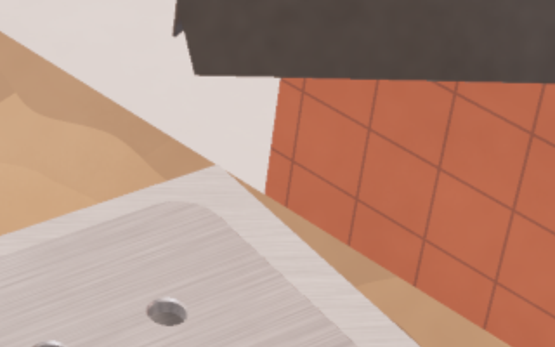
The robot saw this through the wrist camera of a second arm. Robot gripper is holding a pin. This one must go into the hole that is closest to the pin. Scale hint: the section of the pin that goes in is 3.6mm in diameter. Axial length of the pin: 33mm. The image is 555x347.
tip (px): (174, 35)
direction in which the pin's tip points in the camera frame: [-0.36, 0.60, 0.72]
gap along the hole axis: 35.7 mm

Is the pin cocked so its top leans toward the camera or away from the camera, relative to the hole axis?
toward
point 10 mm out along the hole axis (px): (174, 241)
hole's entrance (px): (167, 311)
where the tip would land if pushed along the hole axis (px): (149, 309)

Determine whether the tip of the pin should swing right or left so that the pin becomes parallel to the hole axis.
right
